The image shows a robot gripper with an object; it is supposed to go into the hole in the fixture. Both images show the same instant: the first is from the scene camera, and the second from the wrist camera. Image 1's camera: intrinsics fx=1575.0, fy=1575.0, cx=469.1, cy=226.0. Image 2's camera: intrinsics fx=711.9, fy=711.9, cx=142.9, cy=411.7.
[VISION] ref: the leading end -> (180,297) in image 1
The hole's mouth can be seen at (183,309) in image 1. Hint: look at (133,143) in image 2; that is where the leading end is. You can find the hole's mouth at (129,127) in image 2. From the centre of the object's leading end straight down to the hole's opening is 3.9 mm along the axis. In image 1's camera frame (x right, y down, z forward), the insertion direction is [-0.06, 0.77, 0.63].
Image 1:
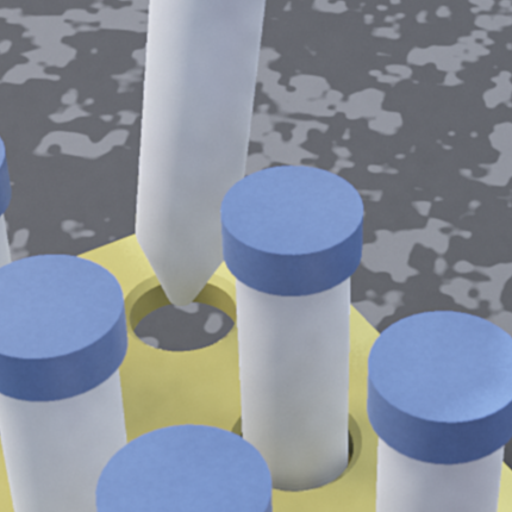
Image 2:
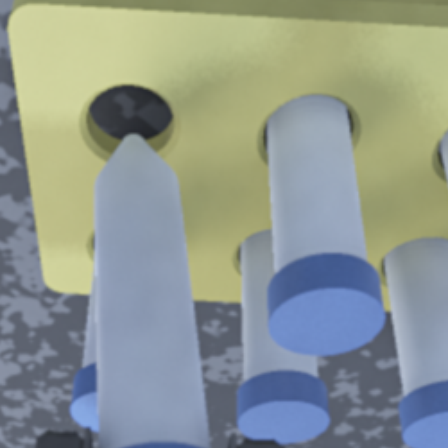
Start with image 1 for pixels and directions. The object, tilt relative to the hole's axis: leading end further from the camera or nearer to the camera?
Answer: Further
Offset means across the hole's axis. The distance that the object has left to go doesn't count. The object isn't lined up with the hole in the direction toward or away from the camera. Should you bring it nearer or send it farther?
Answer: Farther
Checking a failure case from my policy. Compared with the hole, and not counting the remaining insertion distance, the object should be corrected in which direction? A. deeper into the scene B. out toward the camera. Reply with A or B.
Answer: A
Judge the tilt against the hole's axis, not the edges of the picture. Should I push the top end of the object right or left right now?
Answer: Left
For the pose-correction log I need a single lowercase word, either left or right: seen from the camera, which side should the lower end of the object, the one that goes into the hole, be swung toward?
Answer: right
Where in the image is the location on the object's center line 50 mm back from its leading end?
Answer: (201,70)
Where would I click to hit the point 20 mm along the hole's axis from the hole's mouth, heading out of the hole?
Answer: (176,223)
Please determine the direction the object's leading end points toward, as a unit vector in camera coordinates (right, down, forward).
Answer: [-0.18, 0.74, 0.64]
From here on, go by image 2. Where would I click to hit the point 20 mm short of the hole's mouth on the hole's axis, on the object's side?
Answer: (124,195)
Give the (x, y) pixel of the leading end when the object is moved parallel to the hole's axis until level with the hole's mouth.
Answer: (134,130)
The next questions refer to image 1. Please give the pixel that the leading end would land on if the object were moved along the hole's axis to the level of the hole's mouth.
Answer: (182,313)
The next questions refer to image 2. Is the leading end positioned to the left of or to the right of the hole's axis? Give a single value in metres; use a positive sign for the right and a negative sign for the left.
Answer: +0.0009
